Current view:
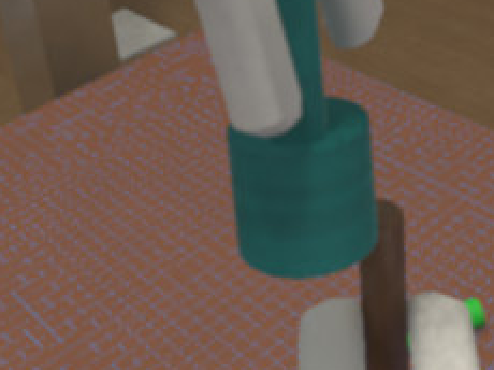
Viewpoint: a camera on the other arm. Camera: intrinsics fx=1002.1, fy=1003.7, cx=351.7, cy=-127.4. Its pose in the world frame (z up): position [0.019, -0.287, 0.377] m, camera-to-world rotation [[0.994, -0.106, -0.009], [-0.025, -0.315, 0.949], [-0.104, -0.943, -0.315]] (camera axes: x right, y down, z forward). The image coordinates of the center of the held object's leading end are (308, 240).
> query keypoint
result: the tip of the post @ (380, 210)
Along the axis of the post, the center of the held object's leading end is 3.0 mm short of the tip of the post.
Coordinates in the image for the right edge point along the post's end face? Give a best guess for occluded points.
(397, 209)
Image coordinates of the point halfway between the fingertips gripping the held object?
(318, 76)
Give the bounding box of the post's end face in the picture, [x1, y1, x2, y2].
[362, 198, 397, 221]
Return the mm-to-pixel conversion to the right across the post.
8.5
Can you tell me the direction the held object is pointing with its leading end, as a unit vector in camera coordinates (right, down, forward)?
[0.08, 0.98, 0.17]
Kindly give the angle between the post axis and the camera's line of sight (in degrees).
53°
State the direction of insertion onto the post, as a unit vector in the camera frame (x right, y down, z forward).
[0.04, 0.95, 0.32]
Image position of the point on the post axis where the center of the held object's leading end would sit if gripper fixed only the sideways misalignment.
(379, 188)
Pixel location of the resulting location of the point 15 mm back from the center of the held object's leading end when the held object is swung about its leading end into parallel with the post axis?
(300, 120)
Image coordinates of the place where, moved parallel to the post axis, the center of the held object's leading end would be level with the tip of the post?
(310, 263)
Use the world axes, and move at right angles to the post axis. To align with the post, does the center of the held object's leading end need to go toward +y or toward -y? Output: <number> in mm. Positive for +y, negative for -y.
+8.4
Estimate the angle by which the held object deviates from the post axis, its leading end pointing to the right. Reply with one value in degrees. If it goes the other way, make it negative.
+1
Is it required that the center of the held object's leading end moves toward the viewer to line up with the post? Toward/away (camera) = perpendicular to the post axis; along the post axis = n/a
no
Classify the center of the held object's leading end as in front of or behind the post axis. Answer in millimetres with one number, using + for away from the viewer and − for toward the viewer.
-8.2
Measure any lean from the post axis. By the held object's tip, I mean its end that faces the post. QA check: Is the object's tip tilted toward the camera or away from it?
The tip is tilted 9° toward the camera.
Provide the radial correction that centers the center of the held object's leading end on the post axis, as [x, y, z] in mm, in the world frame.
[8.1, 8.4, -0.4]
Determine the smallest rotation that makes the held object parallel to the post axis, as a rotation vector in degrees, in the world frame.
[9, 2, -1]
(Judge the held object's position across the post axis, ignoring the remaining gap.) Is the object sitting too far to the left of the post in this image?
Yes
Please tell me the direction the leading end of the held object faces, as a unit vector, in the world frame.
[-0.03, -0.15, -0.99]
